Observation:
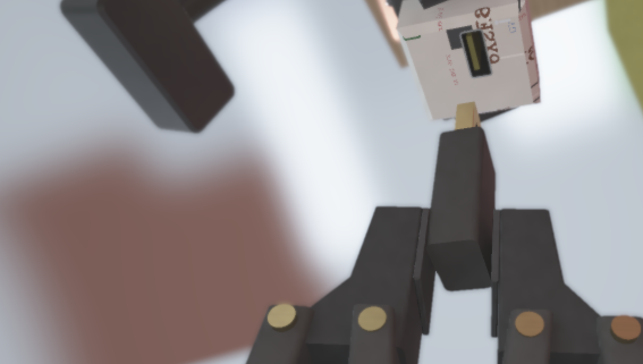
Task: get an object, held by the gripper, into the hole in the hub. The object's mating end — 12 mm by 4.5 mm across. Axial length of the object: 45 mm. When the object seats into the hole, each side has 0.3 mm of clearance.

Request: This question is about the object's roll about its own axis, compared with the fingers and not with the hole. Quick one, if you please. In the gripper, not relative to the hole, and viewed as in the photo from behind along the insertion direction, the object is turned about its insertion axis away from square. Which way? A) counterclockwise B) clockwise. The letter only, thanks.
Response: A

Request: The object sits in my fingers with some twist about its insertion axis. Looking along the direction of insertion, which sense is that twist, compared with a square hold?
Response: Counterclockwise

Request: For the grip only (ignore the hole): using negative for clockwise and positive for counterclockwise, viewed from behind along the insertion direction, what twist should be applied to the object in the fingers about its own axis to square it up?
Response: -12°

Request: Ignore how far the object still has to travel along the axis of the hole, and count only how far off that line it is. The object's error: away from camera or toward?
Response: Away from the camera.
